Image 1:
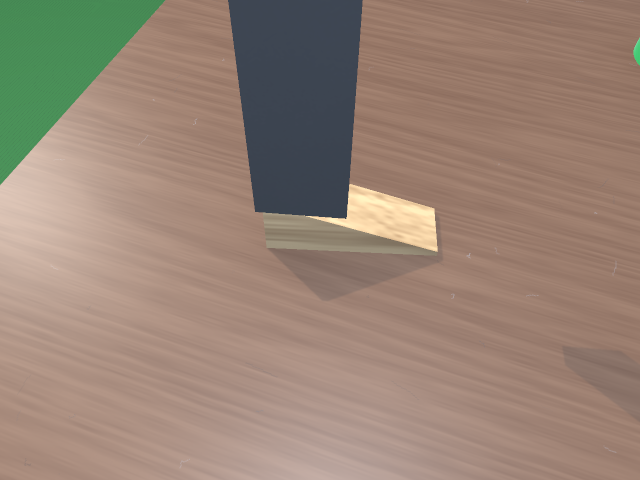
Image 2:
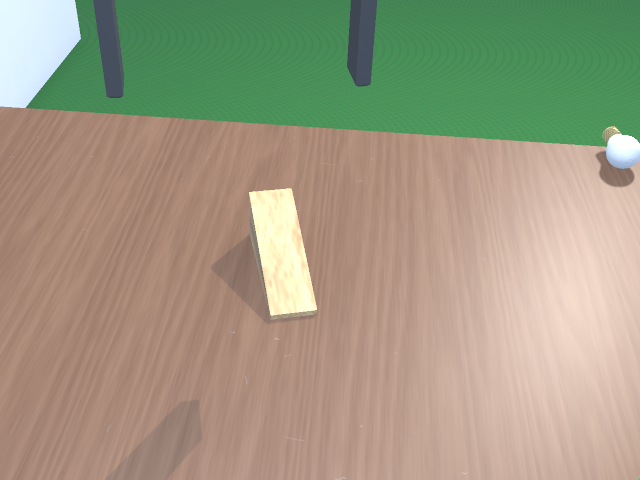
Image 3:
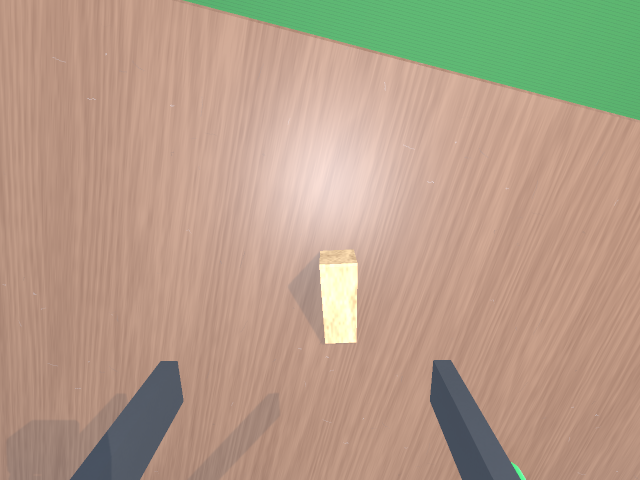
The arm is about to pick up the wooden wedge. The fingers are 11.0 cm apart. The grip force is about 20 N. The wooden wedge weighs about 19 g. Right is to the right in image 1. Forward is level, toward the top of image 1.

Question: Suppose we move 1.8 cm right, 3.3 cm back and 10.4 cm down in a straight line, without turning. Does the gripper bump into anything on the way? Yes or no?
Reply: Yes
